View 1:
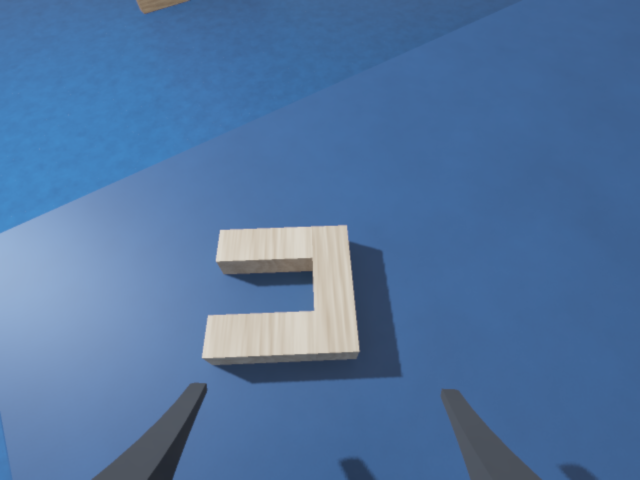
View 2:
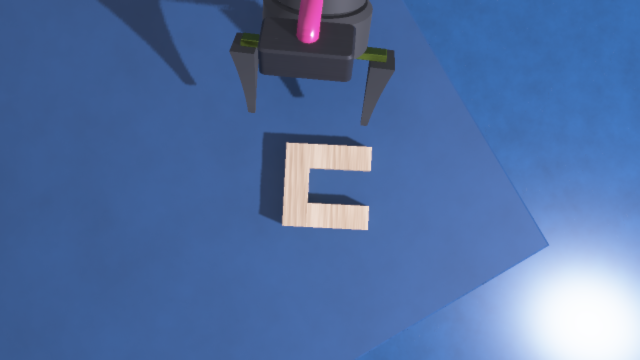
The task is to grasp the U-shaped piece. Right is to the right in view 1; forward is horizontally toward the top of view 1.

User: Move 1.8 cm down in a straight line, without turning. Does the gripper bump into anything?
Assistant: No
